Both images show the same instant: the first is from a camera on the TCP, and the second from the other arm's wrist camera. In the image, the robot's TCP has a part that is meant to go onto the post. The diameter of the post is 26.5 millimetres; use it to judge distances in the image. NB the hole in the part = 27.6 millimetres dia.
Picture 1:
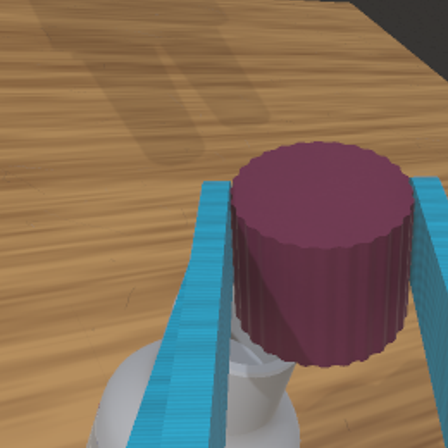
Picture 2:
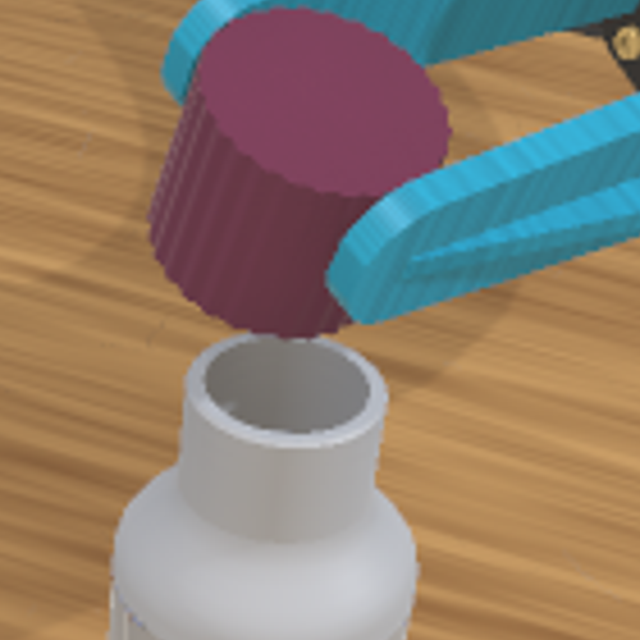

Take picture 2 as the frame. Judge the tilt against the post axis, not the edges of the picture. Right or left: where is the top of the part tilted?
right
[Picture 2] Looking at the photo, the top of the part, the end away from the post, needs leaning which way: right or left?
left
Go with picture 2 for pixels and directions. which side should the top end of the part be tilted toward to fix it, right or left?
left
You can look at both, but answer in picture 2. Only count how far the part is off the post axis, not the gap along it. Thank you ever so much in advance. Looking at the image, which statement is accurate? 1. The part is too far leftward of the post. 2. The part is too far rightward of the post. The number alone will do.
1
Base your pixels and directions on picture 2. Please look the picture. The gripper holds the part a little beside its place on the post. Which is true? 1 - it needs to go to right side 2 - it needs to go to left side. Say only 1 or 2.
1
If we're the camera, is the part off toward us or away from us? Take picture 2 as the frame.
away from us
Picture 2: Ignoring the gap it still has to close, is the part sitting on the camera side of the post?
No
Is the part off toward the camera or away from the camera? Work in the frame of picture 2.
away from the camera
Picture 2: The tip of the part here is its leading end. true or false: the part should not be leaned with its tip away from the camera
true
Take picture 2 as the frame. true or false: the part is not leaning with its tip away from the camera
false
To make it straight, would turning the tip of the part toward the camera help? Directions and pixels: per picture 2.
Yes
